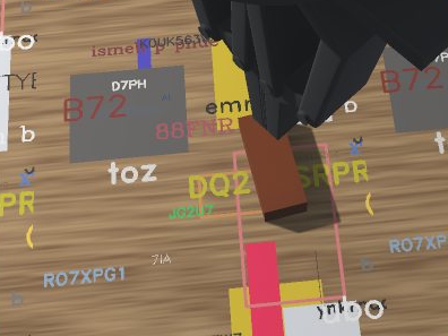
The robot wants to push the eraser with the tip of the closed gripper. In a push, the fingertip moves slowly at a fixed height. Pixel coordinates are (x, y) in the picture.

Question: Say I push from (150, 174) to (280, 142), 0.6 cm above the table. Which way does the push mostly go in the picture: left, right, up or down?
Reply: right

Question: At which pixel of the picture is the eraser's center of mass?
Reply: (272, 164)

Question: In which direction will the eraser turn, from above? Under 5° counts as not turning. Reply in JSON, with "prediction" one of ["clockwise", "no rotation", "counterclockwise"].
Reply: {"prediction": "clockwise"}
